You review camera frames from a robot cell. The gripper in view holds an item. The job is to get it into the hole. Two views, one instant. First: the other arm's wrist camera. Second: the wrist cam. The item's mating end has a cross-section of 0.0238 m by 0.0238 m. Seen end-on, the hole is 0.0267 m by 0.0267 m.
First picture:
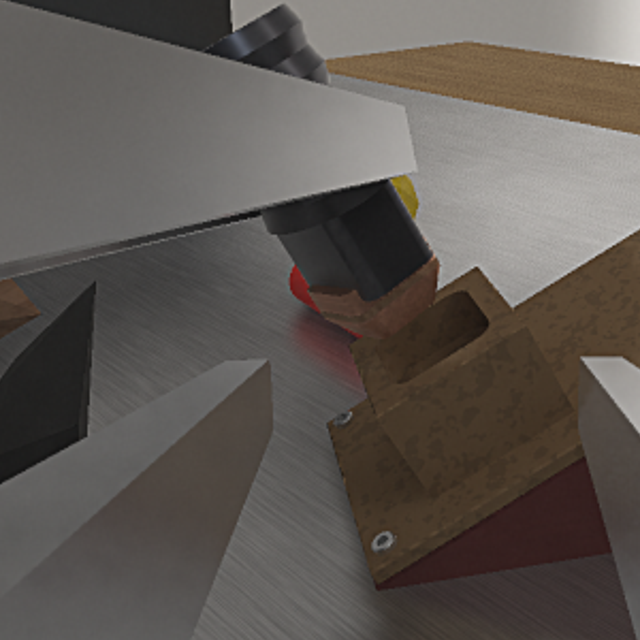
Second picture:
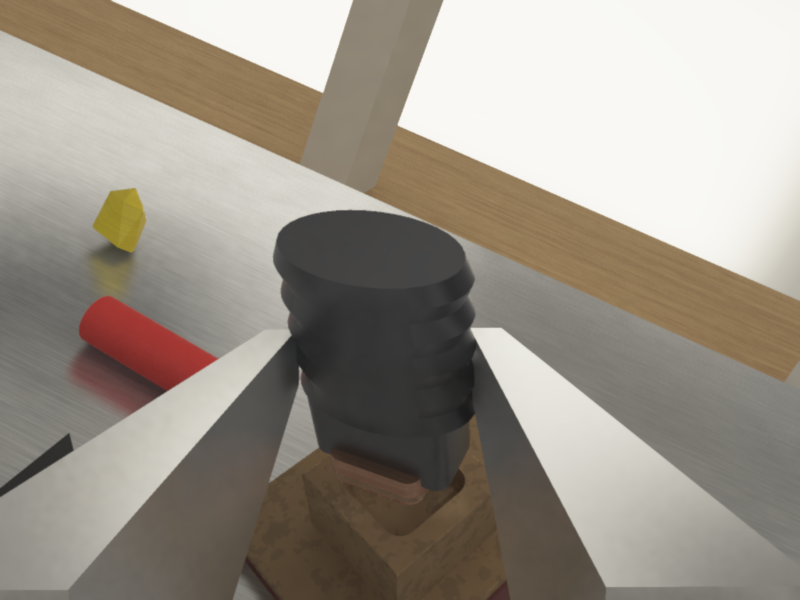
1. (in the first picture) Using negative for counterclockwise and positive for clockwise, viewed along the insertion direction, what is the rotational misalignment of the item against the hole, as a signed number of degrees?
-22°
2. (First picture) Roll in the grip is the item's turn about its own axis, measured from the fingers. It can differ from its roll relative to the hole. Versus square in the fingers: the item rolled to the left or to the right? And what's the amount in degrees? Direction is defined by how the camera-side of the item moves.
26° left
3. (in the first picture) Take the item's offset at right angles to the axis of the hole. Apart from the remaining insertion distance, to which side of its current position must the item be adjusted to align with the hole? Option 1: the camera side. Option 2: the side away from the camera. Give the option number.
2
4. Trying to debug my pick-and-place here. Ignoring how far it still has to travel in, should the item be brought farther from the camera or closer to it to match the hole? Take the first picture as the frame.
Farther
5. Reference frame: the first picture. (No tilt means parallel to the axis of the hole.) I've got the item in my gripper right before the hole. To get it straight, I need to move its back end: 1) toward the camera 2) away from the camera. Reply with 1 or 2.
1
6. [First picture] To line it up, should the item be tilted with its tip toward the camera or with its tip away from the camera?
Tilt it 7° with its tip away from the camera.
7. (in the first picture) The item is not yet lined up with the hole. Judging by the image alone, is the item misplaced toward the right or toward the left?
Toward the left
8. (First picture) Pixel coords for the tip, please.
(396, 316)
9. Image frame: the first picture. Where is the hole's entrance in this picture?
(430, 335)
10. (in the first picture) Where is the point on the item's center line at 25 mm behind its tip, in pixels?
(340, 225)
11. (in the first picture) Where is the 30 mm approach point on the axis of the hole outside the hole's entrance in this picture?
(366, 234)
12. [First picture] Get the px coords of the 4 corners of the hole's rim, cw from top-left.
(371, 342), (463, 285), (494, 327), (393, 390)
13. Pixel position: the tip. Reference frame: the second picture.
(397, 473)
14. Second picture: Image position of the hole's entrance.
(402, 478)
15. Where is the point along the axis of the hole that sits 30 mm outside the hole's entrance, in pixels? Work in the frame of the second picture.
(401, 410)
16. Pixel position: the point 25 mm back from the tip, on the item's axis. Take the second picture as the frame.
(388, 406)
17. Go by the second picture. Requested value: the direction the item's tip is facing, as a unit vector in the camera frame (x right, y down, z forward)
[0.08, 0.78, 0.63]
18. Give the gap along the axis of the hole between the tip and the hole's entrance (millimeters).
10.1
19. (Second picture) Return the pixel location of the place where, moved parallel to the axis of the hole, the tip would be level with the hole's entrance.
(397, 493)
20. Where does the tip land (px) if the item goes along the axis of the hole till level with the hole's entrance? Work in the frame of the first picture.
(417, 349)
